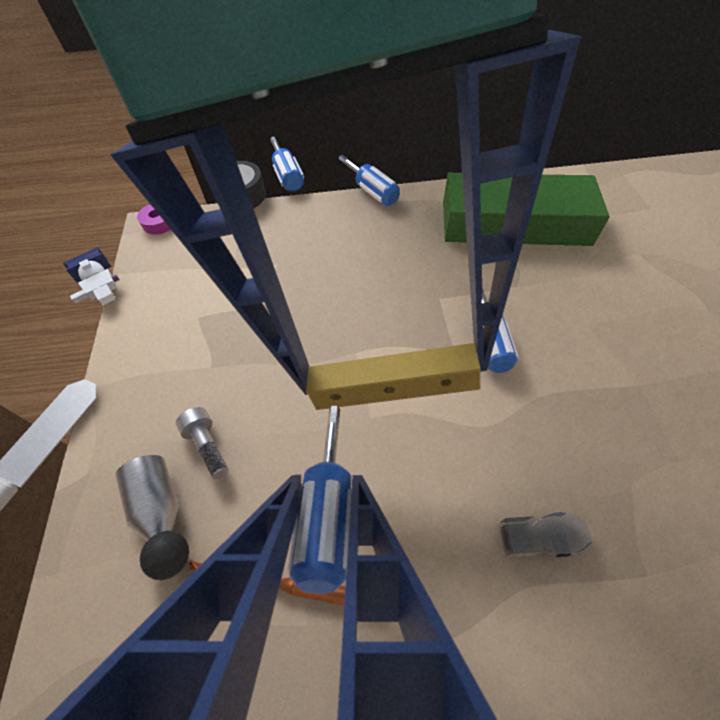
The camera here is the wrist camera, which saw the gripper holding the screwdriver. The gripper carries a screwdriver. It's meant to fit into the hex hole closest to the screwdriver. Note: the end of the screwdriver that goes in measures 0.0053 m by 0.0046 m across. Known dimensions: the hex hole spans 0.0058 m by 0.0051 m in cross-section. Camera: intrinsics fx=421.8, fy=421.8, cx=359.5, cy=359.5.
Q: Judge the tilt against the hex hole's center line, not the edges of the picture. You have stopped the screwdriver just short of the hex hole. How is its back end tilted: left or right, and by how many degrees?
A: Left, 3°

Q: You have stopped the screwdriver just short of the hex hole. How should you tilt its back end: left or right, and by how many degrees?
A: Right, 3°

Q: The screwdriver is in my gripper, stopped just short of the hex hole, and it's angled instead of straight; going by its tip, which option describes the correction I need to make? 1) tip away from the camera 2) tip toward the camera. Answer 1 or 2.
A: 2

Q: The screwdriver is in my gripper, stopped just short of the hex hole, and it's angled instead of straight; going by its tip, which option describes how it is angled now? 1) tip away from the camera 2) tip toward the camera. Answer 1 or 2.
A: 1
